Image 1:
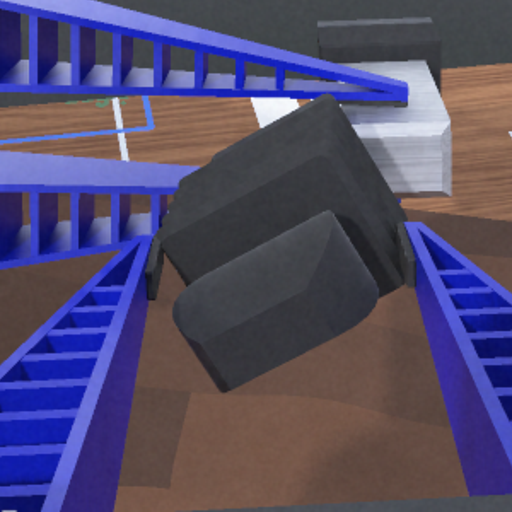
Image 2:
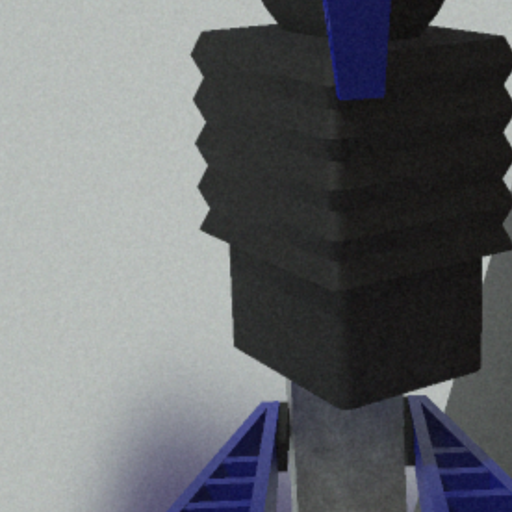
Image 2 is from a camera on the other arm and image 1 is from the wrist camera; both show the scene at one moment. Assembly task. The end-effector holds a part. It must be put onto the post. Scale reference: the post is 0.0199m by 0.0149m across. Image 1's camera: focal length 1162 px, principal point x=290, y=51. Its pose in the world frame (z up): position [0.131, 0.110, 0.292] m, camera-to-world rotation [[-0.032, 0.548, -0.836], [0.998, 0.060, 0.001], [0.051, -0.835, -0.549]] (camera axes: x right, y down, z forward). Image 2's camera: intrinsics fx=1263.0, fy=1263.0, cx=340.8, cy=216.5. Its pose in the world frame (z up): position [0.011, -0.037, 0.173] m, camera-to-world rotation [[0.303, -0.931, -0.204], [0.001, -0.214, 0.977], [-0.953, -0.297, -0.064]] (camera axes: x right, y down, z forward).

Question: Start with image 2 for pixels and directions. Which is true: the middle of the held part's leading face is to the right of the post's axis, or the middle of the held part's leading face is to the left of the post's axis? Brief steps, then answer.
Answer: Leading end at x=354, y=357, post at x=338, y=322
Gap along the axis ≈ 1.0 mm
Pushed straight on, it lands at x=354, y=365
Its miss has a component of 14.3 px right
Scale that way ≈ 7.56 px/mm
Offset = 14.3 / 7.56 = 1.9 mm
Answer: Right
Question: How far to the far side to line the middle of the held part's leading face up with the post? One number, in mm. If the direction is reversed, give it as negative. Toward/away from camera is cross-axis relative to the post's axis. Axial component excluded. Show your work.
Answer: Image 2: leading end at x=354, y=357, post at x=338, y=322
Image 1: leading end at x=298, y=171, post at x=398, y=164
Let g be the gap along the axis, d the offset away from image 2's camera, and s the offset to the right in image 2
s ≈ 1.9 mm
In image 2 it looks -4.5 mm out along the axis: 0.96 g + 0.29 d = -4.5
In image 1 it looks -18.3 mm across the axis (right is positive): 0.96 d - 0.29 s = -18.3
Solving: g = 0.9 mm, d = -18.5 mm
Answer: 18.5
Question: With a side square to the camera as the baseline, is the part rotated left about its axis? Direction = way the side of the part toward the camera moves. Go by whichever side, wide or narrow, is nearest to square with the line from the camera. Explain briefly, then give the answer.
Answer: Across its leading end, its midline runs from x=282, y=377 to x=420, y=339
Square to the camera, that would run from x=269, y=359 to x=438, y=356
So it's rolled about 34° right
Answer: No
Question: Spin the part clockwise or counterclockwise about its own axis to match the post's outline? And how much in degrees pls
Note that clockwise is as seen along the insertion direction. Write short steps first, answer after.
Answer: Across its leading end, its midline runs from x=282, y=377 to x=420, y=339
Matched to the post, that would run from x=269, y=362 to x=437, y=353
So it's rolled about 29° counterclockwise
Answer: Clockwise, 29°
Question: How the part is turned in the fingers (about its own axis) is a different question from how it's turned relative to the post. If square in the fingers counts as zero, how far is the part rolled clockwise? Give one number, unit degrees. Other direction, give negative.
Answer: -29
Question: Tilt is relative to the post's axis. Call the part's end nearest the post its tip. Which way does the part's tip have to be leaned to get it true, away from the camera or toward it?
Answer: Toward
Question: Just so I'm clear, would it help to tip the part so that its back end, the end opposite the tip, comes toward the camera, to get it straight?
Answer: No
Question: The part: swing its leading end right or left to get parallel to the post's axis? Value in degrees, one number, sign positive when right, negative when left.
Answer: 1
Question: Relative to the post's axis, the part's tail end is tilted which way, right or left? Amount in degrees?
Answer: Right, 1°
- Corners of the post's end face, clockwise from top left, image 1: x=355, y=137, x=441, y=134, x=442, y=190, x=356, y=193
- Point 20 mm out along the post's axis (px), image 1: x=408, y=202
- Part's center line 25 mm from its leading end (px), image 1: x=288, y=223
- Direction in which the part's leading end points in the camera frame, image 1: [0.07, -0.25, 0.97]
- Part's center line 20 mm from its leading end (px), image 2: x=351, y=202
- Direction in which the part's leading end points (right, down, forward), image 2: [0.02, 0.96, 0.27]
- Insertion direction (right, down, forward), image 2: [0.04, 0.98, 0.21]
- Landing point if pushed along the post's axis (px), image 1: x=298, y=169
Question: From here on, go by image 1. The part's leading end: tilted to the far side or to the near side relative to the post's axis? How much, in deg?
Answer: Near side, 1°
